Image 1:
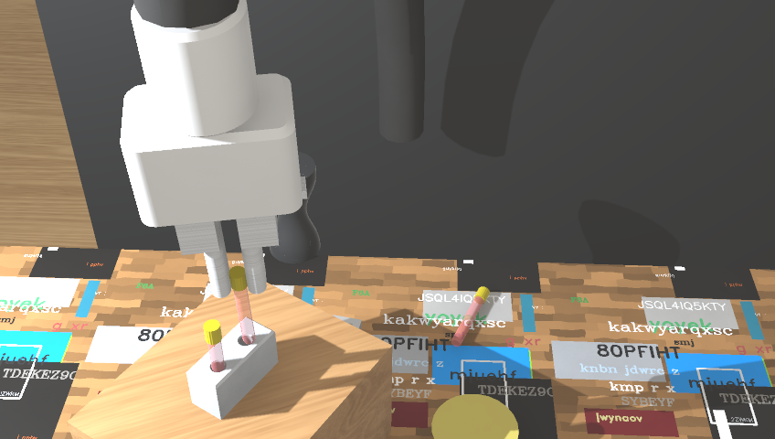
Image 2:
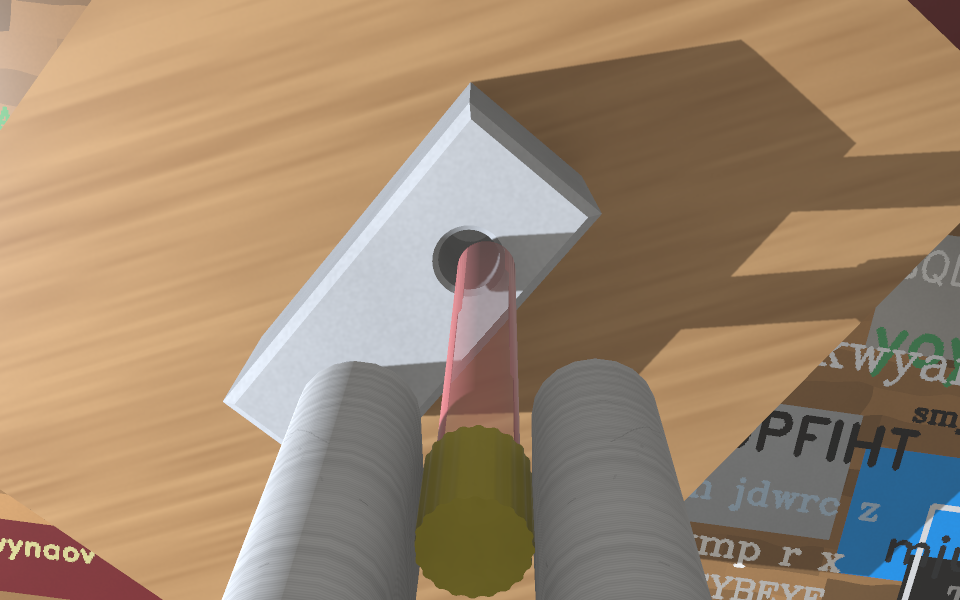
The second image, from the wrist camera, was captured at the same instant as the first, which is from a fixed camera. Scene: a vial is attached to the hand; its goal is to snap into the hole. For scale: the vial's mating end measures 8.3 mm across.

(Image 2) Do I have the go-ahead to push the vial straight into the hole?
Not yet. Tilt the vial's rear end 5.5 degrees nearer to the camera, pivoting on its tip. Move the vial 2.5 mm to the left and 0.6 mm nearer to the camera. Then slide it straight in.
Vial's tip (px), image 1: [249, 339]
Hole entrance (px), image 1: [245, 339]
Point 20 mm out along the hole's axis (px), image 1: [242, 318]
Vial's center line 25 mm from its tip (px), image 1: [245, 315]
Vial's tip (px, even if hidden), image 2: [486, 266]
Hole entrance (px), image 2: [469, 261]
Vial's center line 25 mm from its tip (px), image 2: [483, 338]
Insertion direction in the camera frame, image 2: [0.00, -0.29, 0.96]
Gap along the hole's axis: 0.5 mm
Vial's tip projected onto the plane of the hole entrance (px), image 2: [486, 265]
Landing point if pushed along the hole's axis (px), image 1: [249, 340]
